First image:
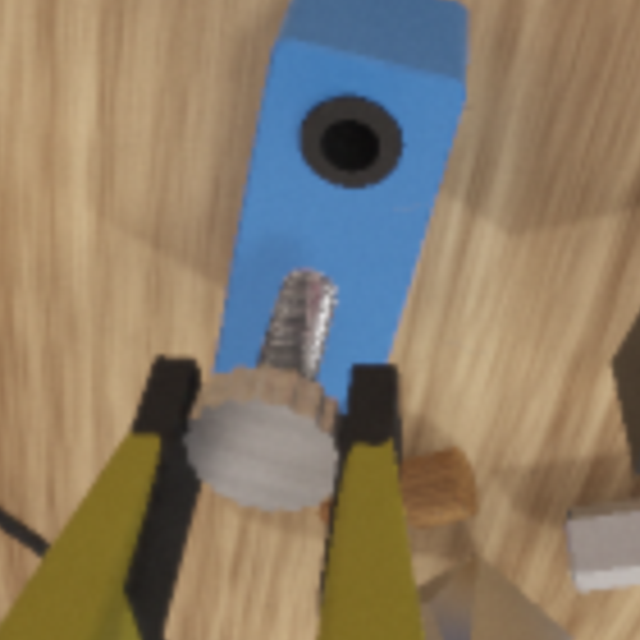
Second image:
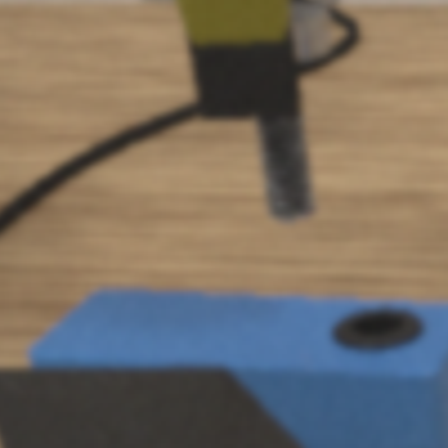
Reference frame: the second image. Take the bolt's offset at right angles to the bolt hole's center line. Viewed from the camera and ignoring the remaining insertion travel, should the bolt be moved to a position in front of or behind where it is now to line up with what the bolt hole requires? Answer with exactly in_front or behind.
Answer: in_front
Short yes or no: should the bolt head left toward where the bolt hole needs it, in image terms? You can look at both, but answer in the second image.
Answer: No
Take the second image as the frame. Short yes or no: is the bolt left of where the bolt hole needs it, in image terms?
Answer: Yes
